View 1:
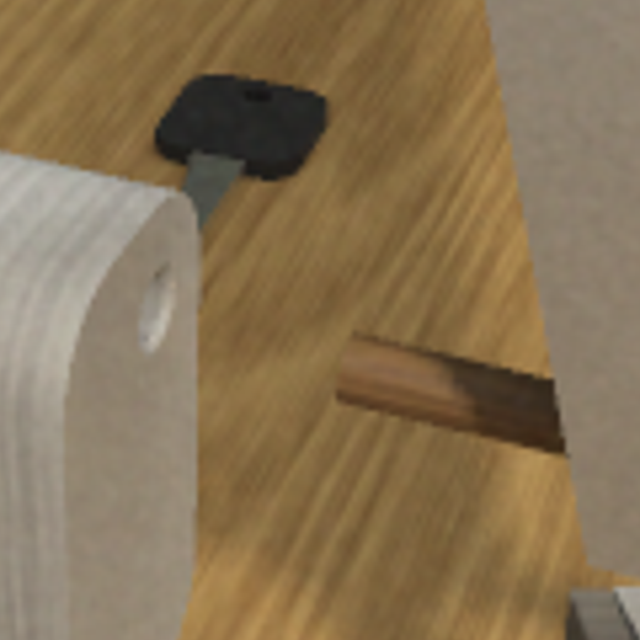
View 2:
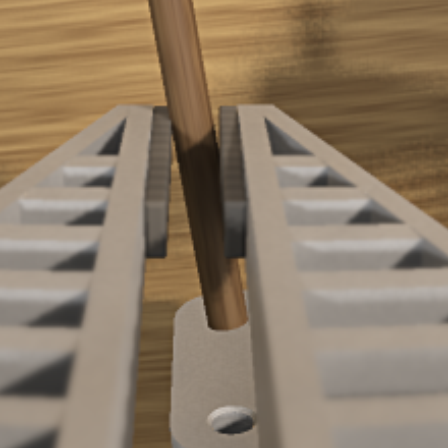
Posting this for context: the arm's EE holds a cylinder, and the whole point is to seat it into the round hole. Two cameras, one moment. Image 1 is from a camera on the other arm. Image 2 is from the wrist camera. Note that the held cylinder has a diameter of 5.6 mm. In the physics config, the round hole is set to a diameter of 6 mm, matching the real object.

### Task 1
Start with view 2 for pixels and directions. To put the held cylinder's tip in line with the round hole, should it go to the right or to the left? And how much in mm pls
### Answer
left, 0.1 mm
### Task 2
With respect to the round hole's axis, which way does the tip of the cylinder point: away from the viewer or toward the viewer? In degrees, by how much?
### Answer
toward, 5.0 deg
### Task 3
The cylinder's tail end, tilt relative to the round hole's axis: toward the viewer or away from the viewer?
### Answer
away
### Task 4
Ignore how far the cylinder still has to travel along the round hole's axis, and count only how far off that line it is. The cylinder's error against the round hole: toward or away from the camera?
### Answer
Away
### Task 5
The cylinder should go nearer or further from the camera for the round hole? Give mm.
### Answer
Nearer, 1.1 mm.
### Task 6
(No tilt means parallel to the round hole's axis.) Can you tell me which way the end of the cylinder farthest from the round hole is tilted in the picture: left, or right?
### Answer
Left
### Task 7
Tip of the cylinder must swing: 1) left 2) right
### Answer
1
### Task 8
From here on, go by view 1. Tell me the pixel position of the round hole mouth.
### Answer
(157, 309)
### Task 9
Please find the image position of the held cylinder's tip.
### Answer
(345, 366)
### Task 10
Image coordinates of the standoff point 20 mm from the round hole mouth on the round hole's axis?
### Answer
(397, 367)
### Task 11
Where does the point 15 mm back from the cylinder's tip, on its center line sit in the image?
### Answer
(534, 412)
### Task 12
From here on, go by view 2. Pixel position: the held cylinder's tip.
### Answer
(228, 321)
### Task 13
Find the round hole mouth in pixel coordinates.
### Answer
(232, 419)
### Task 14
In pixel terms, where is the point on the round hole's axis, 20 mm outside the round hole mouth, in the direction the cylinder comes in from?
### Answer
(226, 299)
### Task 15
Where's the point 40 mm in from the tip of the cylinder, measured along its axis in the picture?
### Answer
(177, 38)
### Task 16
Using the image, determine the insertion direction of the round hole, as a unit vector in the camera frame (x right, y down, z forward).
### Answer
[0.06, 0.97, 0.23]
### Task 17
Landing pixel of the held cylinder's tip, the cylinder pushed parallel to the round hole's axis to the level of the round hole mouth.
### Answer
(232, 415)
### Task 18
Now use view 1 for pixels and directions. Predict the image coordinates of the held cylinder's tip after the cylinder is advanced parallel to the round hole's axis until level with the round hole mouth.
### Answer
(156, 321)
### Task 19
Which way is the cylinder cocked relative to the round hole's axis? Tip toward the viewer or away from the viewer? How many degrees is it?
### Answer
toward, 8.3 deg
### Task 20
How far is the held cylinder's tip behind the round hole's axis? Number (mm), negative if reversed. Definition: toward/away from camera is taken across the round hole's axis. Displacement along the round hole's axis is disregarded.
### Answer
0.6
